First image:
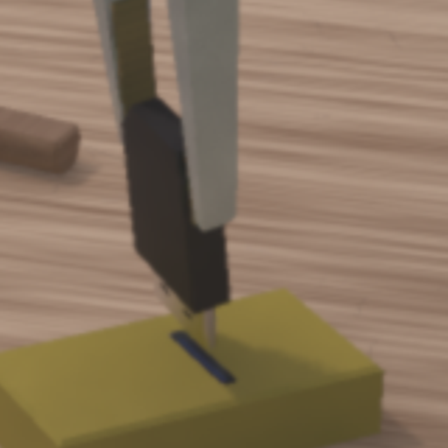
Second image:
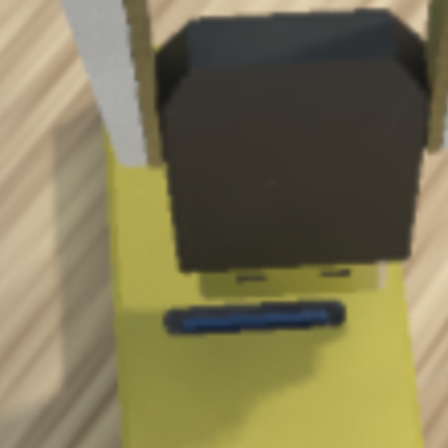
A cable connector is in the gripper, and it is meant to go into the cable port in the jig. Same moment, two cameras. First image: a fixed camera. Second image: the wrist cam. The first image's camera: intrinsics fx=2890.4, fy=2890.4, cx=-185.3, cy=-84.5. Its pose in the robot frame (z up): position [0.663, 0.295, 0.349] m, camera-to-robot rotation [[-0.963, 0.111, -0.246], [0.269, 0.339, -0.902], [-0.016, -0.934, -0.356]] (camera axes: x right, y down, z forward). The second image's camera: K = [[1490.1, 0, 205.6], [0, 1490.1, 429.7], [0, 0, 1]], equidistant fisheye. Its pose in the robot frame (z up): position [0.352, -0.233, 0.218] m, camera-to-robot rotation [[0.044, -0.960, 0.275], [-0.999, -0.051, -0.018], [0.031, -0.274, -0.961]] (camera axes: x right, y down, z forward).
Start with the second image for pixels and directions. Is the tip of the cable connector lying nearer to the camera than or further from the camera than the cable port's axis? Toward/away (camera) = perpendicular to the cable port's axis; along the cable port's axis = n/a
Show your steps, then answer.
The second image: leading end at [292, 283], cable port at [255, 317]
The first image: leading end at [186, 318], cable port at [202, 357]
Let g be the gap along the axis, d the offset away from the second image's camera, and s the offset to the right in the second image
s ≈ 4.1 mm
In the second image it looks 5.5 mm out along the axis: 0.35 g + 0.94 d - 0.03 s = 5.5
In the first image it looks 8.5 mm out along the axis: 0.87 g - 0.12 d + 0.48 s = 8.5
Solving: g = 7.9 mm, d = 3.0 mm
=> further
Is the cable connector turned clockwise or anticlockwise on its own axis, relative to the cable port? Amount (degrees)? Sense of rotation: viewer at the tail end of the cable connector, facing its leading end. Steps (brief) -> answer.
Across its leading end, its midline runs from [198, 288] to [385, 278]
Matched to the cable port, that would run from [199, 291] to [384, 275]
So it's rolled about 2° clockwise
=> 2° clockwise
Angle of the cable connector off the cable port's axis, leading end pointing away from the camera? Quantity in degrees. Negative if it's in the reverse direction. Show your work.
Leading end at [292, 283]
50 mm back along its center line: [291, 55]
If it were straight, that would be at [331, 114]
The difference has a component of 53.0 px further from the camera
At about 7.88 px/mm, that's 53.0 / 7.88 = 6.7 mm
Its tail end leans asin(6.7 / 50) = 8° that way, so its leading end points nearer to the camera
=> -8
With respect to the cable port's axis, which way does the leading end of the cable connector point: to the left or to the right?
right
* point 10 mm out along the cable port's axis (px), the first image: [203, 318]
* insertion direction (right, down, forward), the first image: [0.02, 0.93, 0.36]
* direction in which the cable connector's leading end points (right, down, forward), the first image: [0.14, 0.87, 0.47]
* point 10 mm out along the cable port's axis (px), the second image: [260, 292]
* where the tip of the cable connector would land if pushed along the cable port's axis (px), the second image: [287, 303]
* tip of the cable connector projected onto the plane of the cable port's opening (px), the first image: [185, 349]
